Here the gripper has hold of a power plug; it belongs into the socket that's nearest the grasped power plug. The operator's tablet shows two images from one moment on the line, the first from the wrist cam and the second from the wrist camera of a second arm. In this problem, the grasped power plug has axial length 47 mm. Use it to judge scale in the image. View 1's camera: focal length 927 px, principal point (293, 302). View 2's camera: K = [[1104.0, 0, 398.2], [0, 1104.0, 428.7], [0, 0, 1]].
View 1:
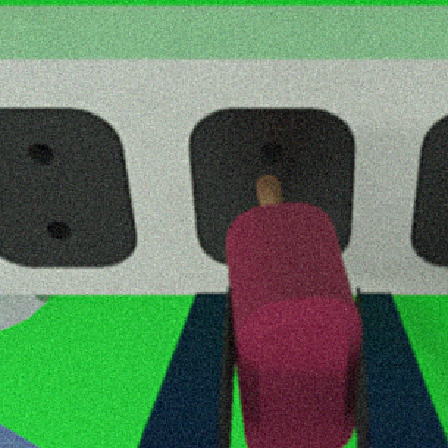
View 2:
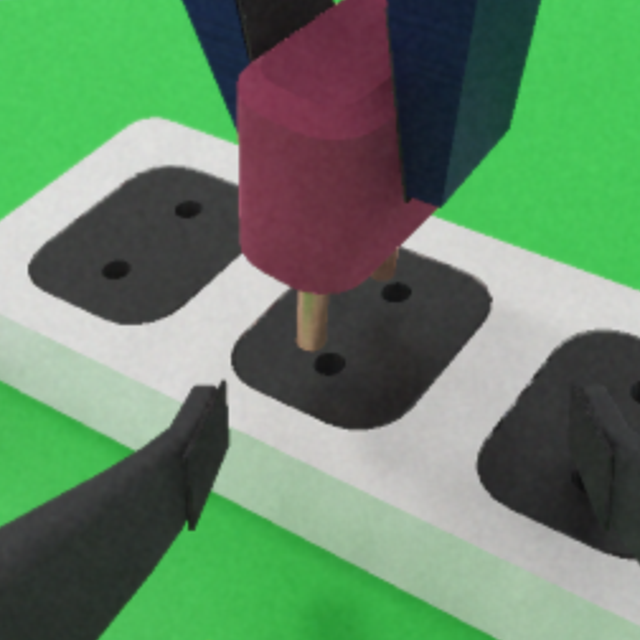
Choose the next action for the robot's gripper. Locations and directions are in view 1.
Tilt the power plug's back end 8° left and 3° farther from the camera, pivoting on its leading end. Shift the power plug 1 mm right and 3 mm closer to the camera. Then push it straight in.

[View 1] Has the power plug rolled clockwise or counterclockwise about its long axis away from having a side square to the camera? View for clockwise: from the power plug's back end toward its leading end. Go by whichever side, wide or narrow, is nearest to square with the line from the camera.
Clockwise
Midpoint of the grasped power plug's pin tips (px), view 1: (268, 223)
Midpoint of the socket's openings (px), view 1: (273, 194)
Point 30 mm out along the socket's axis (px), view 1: (270, 298)
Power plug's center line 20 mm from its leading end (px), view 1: (281, 289)
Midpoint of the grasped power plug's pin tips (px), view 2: (347, 307)
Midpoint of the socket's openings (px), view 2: (363, 327)
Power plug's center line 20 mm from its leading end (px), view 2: (355, 205)
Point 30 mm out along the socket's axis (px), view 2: (350, 168)
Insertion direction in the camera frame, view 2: [0.04, 0.66, 0.75]
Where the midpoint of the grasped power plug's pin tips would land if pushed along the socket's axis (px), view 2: (349, 335)
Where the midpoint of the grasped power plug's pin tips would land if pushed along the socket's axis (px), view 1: (269, 204)

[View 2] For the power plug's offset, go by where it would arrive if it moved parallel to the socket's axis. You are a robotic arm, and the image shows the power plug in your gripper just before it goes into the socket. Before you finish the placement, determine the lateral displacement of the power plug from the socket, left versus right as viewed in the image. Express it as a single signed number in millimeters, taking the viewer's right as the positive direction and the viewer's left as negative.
-2 mm

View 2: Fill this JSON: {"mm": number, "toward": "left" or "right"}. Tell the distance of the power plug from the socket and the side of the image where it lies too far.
{"mm": 2, "toward": "left"}
